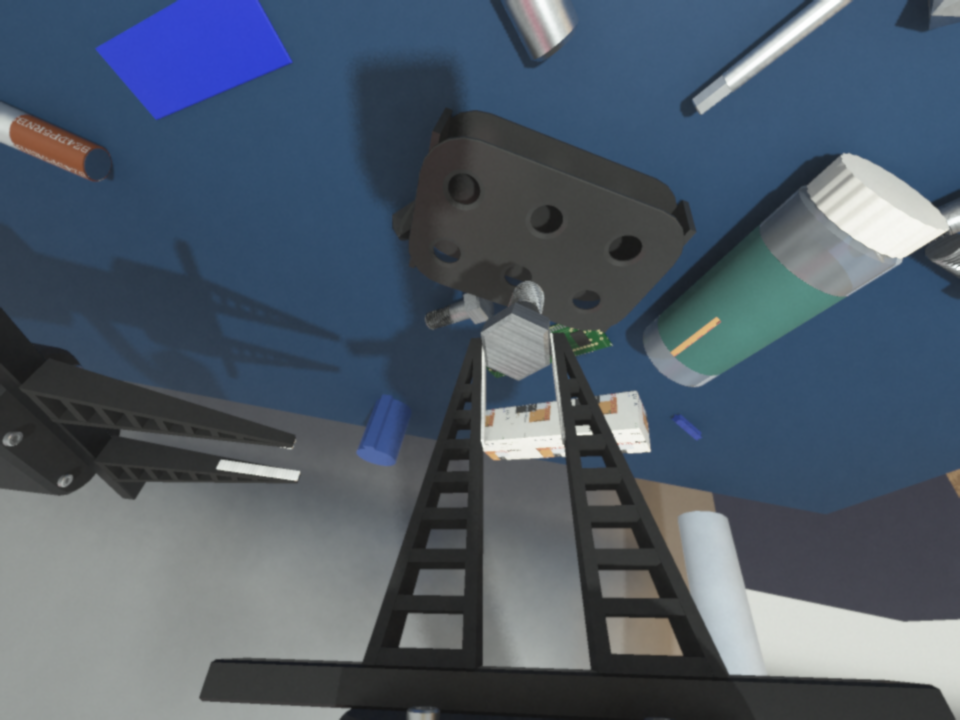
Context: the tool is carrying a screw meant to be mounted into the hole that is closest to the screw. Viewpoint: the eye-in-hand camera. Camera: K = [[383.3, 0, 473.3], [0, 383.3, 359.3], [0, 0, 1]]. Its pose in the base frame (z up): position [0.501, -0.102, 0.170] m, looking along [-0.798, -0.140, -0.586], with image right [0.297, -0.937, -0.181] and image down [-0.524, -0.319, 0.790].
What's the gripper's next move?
Tilt the screw's rear end 22° away from the camera, pivoting on its tip. Move the screw 0.32 cm right and 0.71 cm towards the camera. Then push it straight in.
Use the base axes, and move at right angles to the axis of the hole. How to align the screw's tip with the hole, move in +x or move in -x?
+x
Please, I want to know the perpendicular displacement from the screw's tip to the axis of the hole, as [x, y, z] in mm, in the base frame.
[7.8, -0.7, 0.0]
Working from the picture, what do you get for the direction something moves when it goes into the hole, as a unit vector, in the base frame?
[0.00, 0.00, -1.00]
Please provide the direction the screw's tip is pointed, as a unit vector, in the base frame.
[-0.35, -0.16, -0.92]
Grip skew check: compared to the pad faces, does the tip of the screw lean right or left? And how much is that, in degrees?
Right, 8°
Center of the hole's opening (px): [546, 221]
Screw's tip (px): [528, 296]
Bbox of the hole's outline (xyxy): [530, 206, 563, 235]
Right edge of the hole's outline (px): [562, 222]
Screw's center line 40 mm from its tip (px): [516, 345]
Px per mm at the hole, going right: 2.4
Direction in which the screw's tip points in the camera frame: [0.21, -0.50, 0.84]
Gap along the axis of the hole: 3.83 cm
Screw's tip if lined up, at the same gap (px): [539, 282]
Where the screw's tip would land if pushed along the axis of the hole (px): [537, 235]
